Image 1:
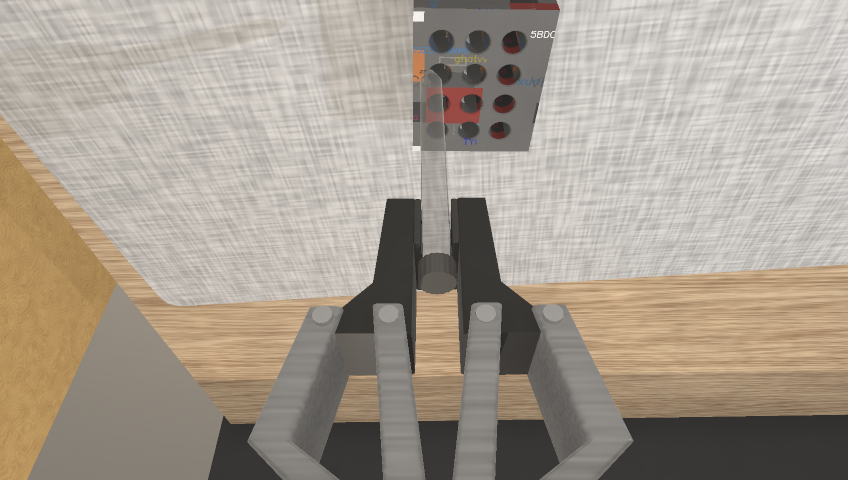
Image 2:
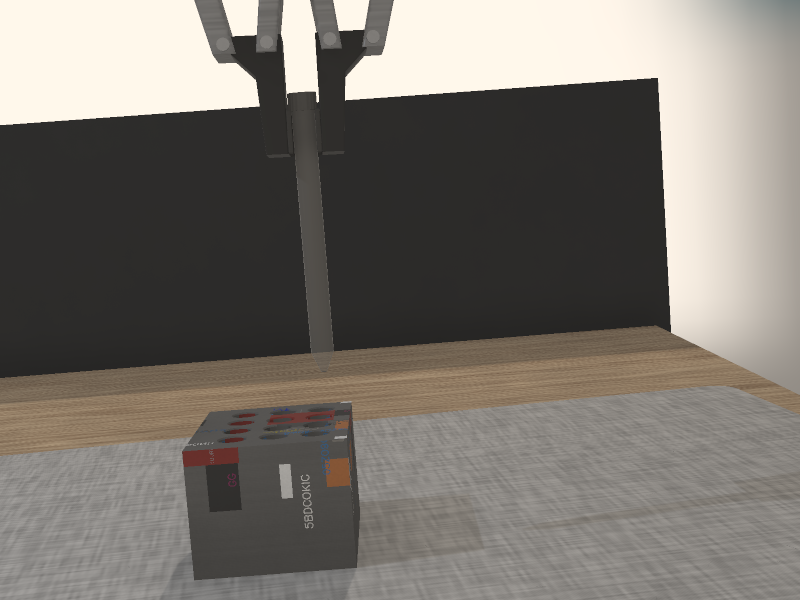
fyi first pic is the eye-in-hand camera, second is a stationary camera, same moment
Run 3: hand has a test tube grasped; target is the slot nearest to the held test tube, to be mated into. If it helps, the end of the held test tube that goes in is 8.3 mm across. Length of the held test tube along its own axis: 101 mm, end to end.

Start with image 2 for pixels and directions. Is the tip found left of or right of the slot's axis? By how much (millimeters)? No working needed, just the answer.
right, 5 mm
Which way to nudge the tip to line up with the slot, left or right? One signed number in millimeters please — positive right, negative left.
-5
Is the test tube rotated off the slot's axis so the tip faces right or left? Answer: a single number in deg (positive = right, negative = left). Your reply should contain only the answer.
0
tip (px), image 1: [430, 72]
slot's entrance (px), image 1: [441, 42]
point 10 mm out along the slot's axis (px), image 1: [442, 55]
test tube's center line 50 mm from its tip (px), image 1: [433, 156]
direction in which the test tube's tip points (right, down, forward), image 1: [-0.01, -0.76, 0.64]
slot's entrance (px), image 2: [315, 432]
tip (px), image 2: [324, 371]
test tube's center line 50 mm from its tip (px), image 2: [312, 234]
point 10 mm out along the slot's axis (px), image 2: [313, 406]
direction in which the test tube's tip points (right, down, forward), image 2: [0.07, 0.99, 0.10]
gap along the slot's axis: 22 mm
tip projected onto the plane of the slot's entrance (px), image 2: [329, 431]
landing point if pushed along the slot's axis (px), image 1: [429, 42]
